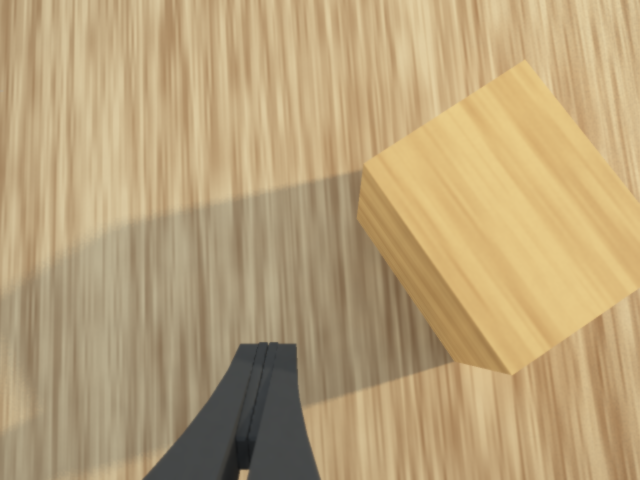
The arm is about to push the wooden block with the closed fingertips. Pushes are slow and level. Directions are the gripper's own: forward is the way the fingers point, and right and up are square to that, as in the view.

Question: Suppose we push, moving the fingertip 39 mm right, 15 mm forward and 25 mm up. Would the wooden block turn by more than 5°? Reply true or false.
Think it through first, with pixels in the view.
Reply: The push goes from (269, 355) to (434, 226).
In the view, it goes mostly right.
The center of mass is at (484, 234). Projected to the push's height, it's at (479, 237).
The push's line passes above the center of mass.
Pushing right, above the center of mass, turns it clockwise.
Answer: true
